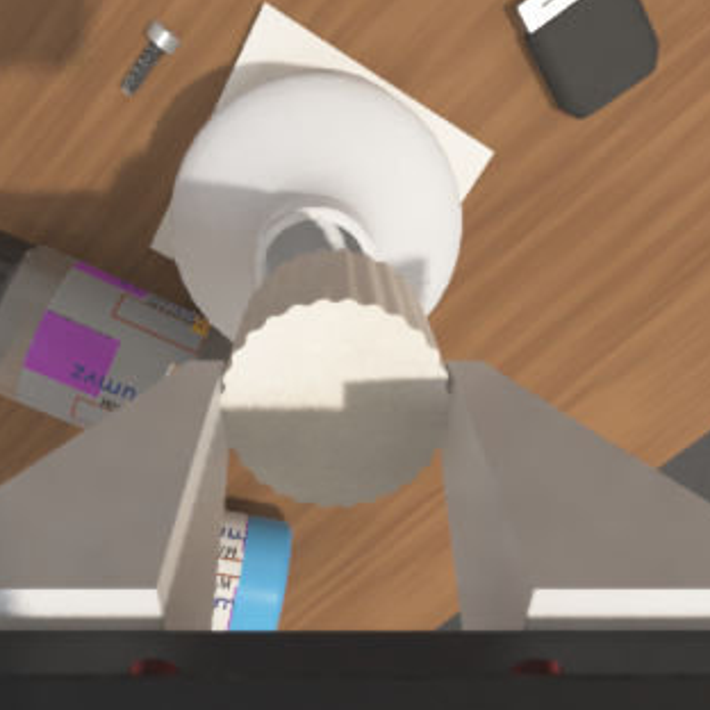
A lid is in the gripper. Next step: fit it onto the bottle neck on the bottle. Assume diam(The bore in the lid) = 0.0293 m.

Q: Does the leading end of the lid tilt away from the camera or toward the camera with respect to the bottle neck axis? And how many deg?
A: 0 degrees
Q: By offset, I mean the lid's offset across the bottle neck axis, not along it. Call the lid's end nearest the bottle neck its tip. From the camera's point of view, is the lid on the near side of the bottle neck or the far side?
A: The far side.
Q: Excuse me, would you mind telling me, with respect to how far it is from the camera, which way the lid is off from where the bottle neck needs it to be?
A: Too far from the camera
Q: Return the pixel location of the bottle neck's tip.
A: (315, 273)
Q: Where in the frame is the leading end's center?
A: (333, 342)
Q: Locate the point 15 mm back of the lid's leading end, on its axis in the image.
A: (334, 375)
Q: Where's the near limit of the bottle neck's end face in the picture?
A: (314, 209)
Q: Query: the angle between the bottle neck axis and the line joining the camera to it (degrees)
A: 16
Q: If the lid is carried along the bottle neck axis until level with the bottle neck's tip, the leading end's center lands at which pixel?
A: (331, 287)
